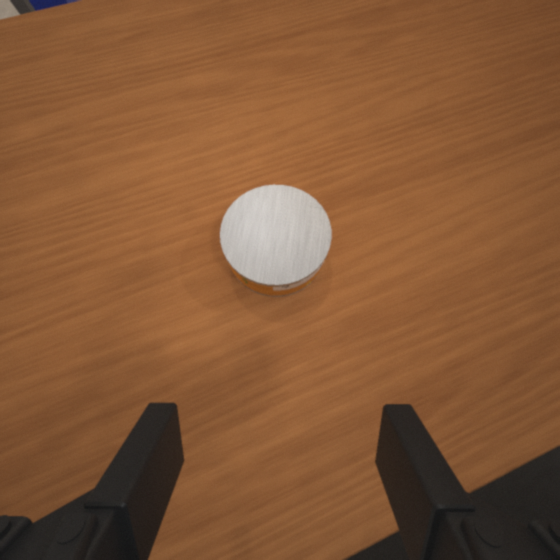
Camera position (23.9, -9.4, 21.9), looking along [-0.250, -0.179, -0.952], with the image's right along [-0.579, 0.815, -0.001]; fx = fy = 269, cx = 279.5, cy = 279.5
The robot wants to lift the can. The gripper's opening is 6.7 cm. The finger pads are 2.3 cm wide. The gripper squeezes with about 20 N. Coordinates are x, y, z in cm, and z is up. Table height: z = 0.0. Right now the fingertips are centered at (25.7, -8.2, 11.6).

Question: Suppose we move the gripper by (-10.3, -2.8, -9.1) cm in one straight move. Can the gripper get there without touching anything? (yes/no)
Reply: no
